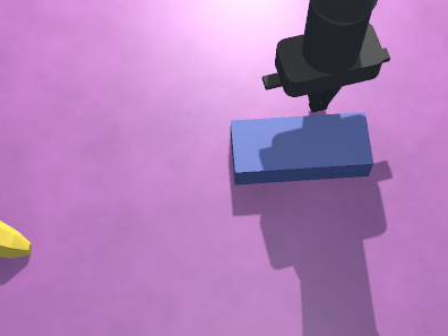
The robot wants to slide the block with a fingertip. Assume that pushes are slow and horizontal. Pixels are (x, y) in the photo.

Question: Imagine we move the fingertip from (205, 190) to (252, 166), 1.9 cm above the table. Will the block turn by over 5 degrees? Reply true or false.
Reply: false
